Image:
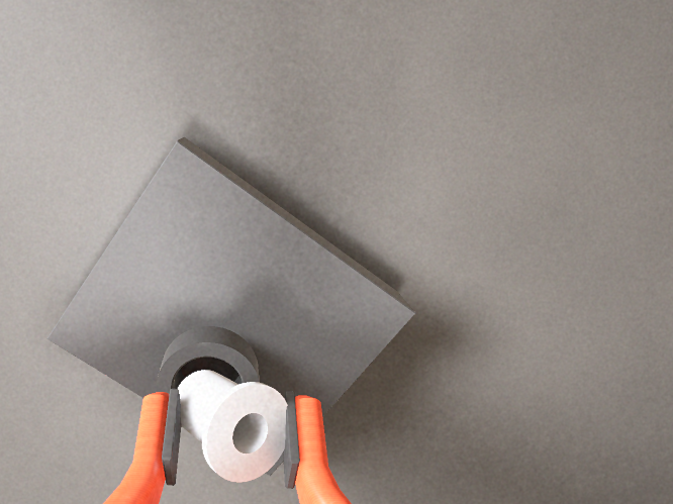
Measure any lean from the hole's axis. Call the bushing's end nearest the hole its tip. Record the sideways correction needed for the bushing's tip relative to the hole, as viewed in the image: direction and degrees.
Right, 30°

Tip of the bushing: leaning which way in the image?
Left

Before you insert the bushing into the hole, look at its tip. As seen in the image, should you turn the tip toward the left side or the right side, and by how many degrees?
The right side, 30 degrees

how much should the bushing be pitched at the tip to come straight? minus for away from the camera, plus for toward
+15°

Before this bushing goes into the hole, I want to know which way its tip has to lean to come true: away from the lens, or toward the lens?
Toward the lens

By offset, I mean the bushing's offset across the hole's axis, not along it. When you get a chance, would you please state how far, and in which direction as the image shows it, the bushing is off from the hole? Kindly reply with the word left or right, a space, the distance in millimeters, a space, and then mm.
left 1 mm

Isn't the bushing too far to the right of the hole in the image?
No

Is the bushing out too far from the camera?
No
